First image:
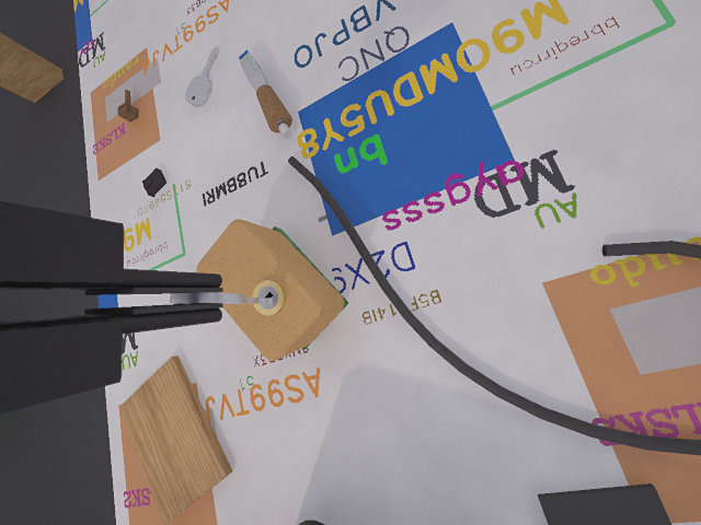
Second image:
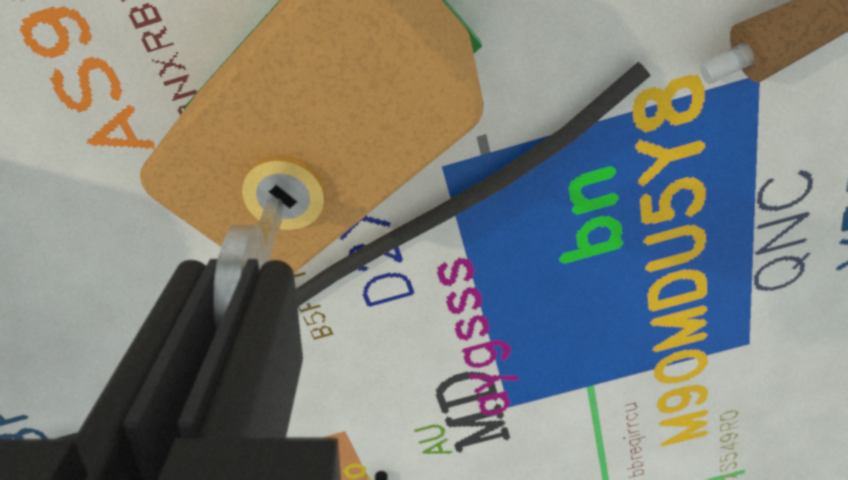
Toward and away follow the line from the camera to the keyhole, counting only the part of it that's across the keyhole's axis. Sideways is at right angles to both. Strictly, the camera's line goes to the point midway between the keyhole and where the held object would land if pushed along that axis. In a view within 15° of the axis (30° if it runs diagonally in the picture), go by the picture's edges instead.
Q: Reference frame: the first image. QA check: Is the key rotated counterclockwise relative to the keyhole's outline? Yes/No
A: No
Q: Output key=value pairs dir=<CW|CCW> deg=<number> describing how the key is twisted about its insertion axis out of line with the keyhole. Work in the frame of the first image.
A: dir=CW deg=44
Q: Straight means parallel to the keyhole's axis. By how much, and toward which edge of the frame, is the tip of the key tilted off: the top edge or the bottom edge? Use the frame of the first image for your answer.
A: 5° toward the bottom edge
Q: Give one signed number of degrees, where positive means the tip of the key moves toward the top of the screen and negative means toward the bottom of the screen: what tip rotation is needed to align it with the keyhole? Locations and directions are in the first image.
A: 5
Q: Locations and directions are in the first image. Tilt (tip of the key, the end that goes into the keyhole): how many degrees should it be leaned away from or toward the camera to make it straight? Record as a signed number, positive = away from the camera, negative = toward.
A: 8°
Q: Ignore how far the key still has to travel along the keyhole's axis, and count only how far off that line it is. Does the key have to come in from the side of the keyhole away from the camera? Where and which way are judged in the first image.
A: No
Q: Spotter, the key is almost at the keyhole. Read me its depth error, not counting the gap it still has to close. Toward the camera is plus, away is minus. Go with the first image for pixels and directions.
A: +2 mm
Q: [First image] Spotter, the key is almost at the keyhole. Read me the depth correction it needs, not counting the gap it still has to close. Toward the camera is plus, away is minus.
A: -2 mm
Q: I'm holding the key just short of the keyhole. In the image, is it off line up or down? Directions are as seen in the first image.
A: down
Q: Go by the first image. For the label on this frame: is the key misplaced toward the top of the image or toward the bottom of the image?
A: Bottom
